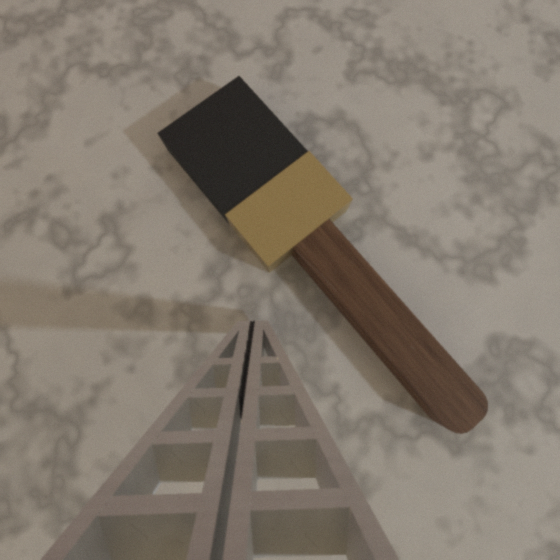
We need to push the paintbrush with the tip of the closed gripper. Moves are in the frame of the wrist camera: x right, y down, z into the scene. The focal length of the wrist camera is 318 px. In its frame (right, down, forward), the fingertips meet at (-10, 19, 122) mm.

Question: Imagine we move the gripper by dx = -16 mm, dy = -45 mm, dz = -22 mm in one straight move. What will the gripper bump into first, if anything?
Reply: Nothing
